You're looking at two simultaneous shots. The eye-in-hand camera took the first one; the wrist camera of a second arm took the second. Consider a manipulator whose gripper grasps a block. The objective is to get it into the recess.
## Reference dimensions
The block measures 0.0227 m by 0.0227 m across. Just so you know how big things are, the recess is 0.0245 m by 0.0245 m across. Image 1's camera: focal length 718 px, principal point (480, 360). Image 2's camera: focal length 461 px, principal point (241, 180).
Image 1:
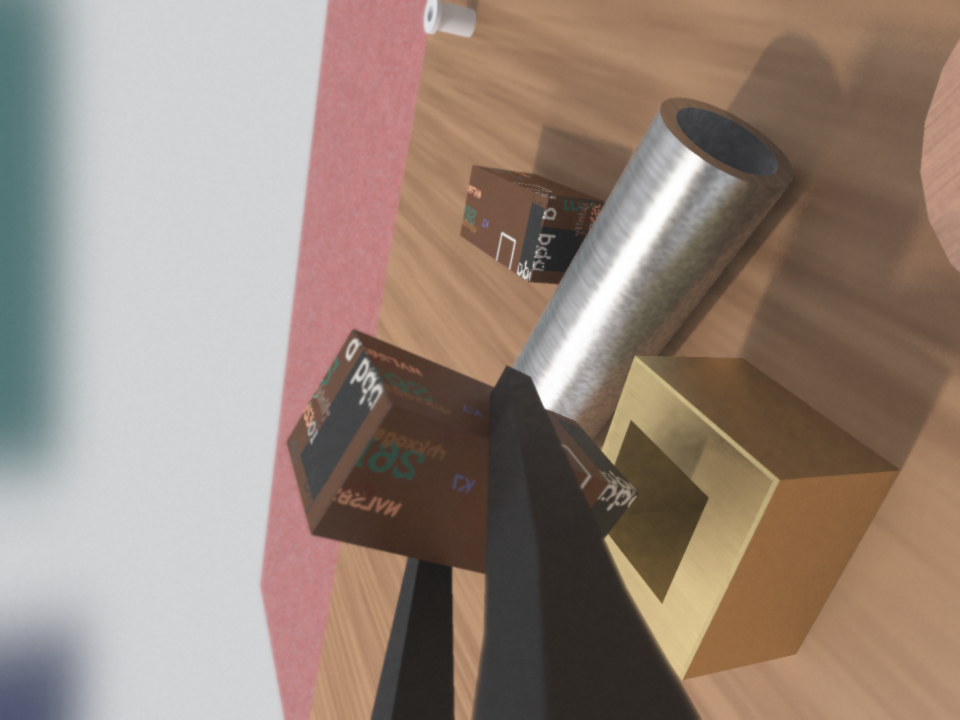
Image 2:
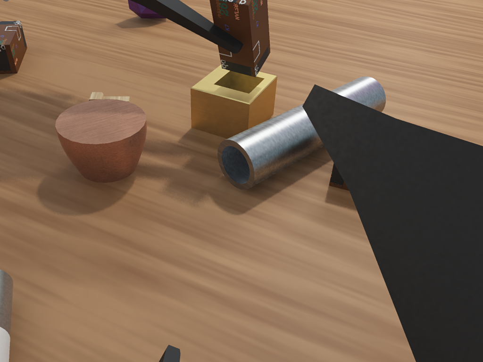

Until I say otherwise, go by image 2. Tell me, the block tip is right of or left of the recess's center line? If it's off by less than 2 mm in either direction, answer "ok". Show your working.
Tip at (246, 60), recess at (239, 81)
Gap along the axis ≈ 14.6 mm
Pushed straight in, it lands at (245, 82)
Its miss has a component of 5.4 px right
Scale that way ≈ 1.57 px/mm
Offset = 5.4 / 1.57 = 3.4 mm
Final answer: right

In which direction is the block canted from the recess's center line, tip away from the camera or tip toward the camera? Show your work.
If it were straight, the block would be seen about 67° from end-on
It's seen about 47° from end-on
Its rear end leans 67 - 47 = 20° toward the camera, so its tip points away from the camera
Final answer: away

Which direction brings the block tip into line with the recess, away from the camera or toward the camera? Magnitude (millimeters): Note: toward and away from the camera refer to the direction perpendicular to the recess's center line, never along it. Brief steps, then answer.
Image 2: tip at (246, 60), recess at (239, 81)
Image 1: tip at (571, 502), recess at (645, 508)
Let g be the gap along the axis, d the offset away from image 2's camera, and s the offset to the right in image 2
s ≈ 3.5 mm
In image 2 it looks 12.6 mm out along the axis: 0.9 g + 0.44 d = 12.6
In image 1 it looks -2.3 mm across the axis (down is positive): 0.95 d - 0.32 s = -2.3
Solving: g = 14.6 mm, d = -1.2 mm
Final answer: away, 1.2 mm

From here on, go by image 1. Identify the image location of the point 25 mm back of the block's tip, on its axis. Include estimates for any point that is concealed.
(466, 468)

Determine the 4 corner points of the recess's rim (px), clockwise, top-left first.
(630, 419), (709, 497), (662, 604), (595, 517)

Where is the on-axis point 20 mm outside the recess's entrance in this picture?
(555, 517)

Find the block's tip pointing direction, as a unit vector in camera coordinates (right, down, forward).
[0.77, 0.34, 0.55]

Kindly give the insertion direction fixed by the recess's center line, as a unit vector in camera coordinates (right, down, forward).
[0.90, 0.01, 0.43]

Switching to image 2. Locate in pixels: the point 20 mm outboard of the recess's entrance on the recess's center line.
(241, 51)

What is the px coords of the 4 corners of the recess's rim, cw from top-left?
(213, 84), (231, 70), (264, 78), (249, 93)

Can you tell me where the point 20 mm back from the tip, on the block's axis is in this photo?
(243, 34)

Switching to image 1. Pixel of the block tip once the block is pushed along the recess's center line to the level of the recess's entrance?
(635, 497)
